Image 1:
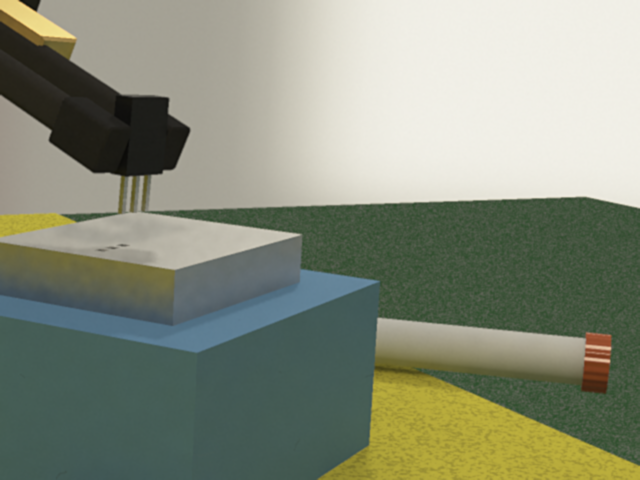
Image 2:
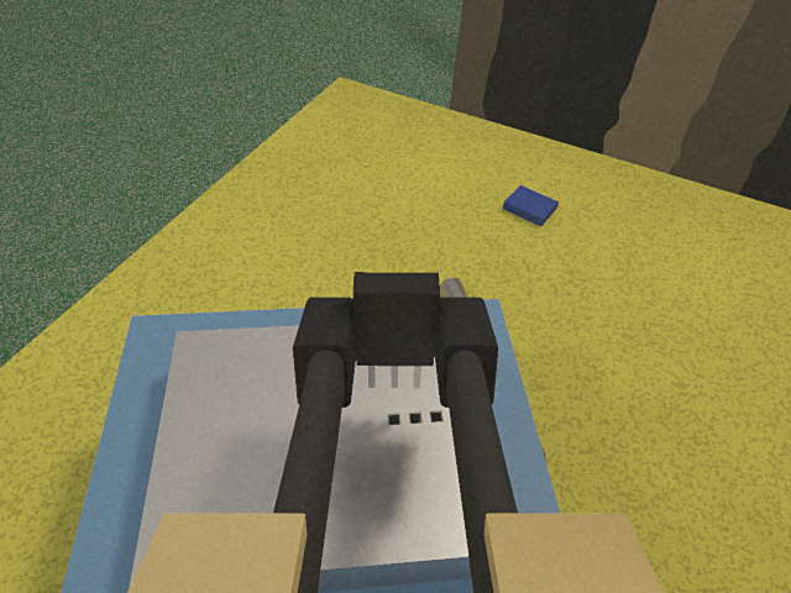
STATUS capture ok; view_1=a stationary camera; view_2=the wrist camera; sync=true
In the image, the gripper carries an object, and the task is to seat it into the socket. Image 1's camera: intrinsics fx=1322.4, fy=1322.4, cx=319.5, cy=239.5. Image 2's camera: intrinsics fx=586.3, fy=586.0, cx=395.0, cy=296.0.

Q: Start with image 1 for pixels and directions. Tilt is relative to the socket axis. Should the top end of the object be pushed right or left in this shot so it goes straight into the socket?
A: Left.
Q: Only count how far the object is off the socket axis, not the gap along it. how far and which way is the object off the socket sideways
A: 5.5 mm right
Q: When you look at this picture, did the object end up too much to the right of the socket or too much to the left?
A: right
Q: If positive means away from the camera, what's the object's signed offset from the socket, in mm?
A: +2.6 mm
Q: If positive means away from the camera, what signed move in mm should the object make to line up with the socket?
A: -2.6 mm
